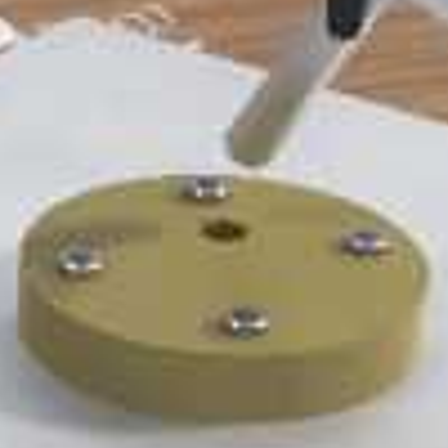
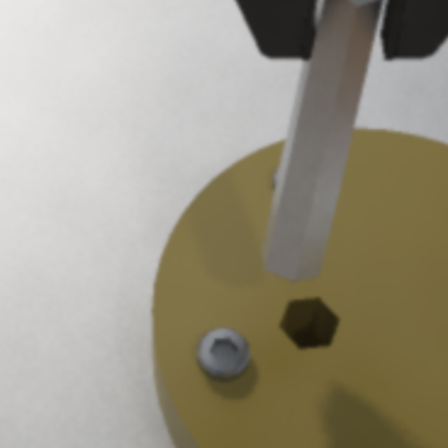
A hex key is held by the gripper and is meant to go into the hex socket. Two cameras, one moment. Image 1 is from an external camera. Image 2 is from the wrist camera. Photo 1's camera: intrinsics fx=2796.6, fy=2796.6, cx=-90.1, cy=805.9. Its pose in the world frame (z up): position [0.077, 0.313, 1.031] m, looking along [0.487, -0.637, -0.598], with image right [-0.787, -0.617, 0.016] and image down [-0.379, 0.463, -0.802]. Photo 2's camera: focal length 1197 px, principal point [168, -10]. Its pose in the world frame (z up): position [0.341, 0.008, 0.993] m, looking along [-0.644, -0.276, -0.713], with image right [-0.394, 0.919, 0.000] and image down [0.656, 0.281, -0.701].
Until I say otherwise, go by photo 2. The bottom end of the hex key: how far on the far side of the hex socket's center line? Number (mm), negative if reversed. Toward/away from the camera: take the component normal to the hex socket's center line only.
1

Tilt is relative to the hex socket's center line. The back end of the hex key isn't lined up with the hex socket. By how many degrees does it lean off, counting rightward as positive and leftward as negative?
+4°

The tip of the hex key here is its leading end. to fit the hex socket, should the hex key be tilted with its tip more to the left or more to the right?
right

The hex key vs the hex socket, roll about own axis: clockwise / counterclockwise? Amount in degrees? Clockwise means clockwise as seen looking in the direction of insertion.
23° counterclockwise

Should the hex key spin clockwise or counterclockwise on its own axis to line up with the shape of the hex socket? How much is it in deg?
23° clockwise

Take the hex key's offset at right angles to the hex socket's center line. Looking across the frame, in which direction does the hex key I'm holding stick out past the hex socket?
To the left.

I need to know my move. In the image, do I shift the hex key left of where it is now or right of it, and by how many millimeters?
Right of it, 3 mm

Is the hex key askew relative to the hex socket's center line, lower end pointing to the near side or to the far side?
near side

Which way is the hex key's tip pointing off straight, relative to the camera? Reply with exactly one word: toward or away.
toward
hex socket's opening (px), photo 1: [224, 230]
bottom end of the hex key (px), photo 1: [243, 153]
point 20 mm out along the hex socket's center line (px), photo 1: [236, 96]
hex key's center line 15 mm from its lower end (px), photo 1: [299, 77]
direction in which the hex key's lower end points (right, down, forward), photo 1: [-0.42, 0.52, 0.74]
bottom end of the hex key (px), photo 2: [289, 267]
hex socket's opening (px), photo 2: [309, 323]
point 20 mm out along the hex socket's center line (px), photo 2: [324, 231]
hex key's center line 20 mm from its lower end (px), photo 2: [324, 111]
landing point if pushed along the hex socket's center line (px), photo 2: [283, 313]
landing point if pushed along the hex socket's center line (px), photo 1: [236, 222]

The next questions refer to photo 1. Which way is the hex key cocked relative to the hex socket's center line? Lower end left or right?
left

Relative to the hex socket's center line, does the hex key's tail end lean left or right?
right

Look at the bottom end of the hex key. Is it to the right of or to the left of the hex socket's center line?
right

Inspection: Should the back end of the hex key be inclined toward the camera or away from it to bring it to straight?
The back end should be inclined 15° away from the camera.
